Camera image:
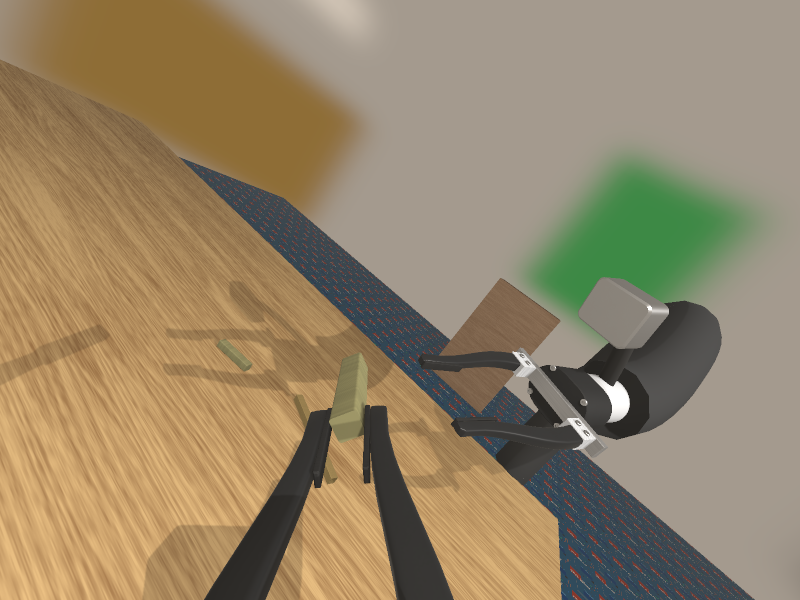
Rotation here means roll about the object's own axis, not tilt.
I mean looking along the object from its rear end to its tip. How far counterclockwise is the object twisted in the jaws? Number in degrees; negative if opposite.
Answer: +18
